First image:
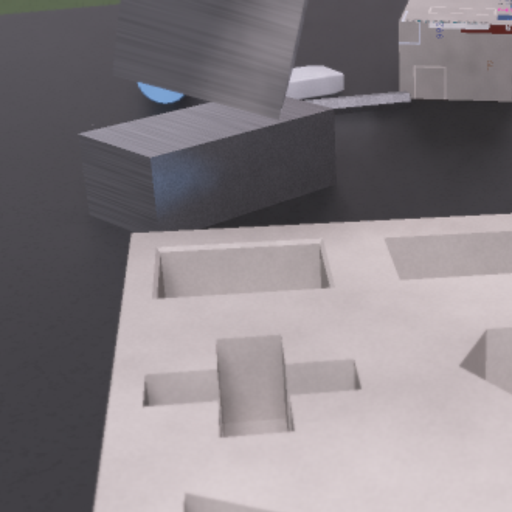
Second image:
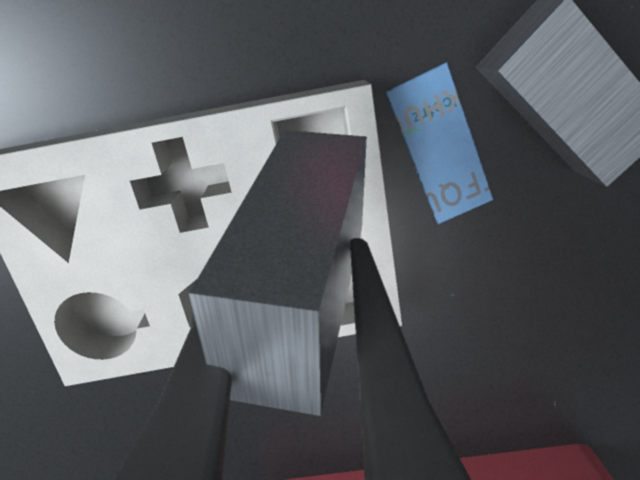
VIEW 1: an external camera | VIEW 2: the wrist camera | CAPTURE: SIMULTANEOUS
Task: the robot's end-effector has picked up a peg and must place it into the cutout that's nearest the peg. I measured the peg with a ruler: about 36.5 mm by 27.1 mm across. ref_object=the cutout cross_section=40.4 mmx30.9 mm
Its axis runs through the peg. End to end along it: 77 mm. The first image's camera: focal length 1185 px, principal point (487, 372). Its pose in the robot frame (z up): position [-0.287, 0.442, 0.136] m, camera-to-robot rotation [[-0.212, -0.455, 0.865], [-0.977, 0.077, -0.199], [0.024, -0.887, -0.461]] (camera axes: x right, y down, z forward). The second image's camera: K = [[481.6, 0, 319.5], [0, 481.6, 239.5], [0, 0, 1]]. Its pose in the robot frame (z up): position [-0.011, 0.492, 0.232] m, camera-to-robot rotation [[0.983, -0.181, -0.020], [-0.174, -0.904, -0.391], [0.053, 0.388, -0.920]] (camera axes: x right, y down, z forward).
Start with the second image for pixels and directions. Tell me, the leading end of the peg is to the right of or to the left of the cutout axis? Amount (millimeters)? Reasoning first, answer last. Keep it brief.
Tip at (325, 181), cutout at (317, 161)
Gap along the axis ≈ 48.5 mm
Pushed straight in, it lands at (318, 151)
Its miss has a component of 1.0 px right
Scale that way ≈ 2.27 px/mm
Offset = 1.0 / 2.27 = 0.4 mm
Answer: 0.4 mm right
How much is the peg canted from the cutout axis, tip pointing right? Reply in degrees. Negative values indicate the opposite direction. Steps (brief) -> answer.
Tip at (325, 181)
50 mm back along its center line: (289, 279)
If it were straight, that would be at (337, 237)
The difference has a component of 47.9 px left
At about 3.88 px/mm, that's 47.9 / 3.88 = 12.3 mm
Its back end leans asin(12.3 / 50) = 14° that way, so its tip points right
Answer: 14
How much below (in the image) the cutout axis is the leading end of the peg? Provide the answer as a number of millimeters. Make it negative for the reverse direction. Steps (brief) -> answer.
Tip at (325, 181), cutout at (317, 161)
Gap along the axis ≈ 48.5 mm
Pushed straight in, it lands at (318, 151)
Its miss has a component of 10.1 px toward the top of the picture
Scale that way ≈ 2.25 px/mm
Offset = 10.1 / 2.25 = 4.5 mm
Answer: -4.5
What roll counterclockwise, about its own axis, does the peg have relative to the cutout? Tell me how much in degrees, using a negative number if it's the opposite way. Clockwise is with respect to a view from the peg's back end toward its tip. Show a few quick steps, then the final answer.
Across its tip, its midline runs from (287, 178) to (364, 185)
Matched to the cutout, that would run from (288, 184) to (364, 179)
So it's rolled about 10° clockwise
Answer: -10
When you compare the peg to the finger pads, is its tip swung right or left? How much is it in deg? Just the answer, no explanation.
12 deg right
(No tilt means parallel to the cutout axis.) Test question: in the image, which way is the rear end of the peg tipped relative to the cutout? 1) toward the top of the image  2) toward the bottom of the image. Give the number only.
2
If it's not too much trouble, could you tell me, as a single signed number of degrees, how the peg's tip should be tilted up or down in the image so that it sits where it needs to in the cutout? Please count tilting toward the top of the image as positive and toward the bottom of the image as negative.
-15°
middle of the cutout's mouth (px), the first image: (242, 266)
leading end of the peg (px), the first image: (207, 68)
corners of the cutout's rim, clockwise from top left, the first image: (160, 248), (319, 239), (330, 286), (156, 297)
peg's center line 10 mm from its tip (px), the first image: (214, 29)
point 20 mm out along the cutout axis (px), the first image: (236, 189)
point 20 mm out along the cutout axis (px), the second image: (319, 173)
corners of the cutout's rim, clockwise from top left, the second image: (273, 122), (344, 108), (358, 197), (291, 210)
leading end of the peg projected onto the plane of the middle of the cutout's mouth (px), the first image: (224, 265)
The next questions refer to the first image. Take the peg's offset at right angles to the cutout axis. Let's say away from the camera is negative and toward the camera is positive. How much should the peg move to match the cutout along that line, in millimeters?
+1.3 mm
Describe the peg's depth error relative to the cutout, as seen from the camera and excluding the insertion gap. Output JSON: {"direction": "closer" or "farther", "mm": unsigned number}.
{"direction": "farther", "mm": 1.3}
